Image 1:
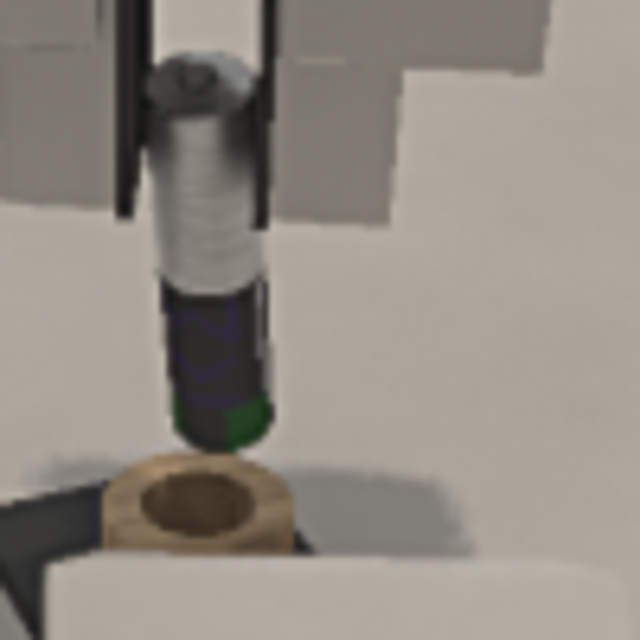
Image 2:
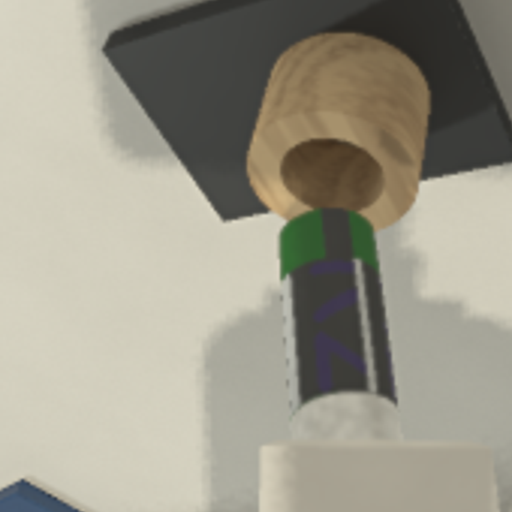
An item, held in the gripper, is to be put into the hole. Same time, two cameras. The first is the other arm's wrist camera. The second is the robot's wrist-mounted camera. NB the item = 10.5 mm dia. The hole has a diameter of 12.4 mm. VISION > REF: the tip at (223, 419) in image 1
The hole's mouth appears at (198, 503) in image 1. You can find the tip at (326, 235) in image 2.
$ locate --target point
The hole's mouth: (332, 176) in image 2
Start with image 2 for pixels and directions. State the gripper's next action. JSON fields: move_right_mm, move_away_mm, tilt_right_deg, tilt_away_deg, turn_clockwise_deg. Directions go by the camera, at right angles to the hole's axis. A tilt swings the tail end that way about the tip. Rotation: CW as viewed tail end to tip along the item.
{"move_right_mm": -0.7, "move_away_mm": 2.5, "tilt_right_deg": -14, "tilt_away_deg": -2, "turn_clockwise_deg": 0}
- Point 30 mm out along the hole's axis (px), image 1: (204, 254)
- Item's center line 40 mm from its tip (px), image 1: (200, 117)
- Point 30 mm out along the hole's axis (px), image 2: (287, 388)
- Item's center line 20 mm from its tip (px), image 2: (342, 396)
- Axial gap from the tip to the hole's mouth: 11.3 mm
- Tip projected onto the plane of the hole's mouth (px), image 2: (341, 163)
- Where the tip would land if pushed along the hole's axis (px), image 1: (220, 509)
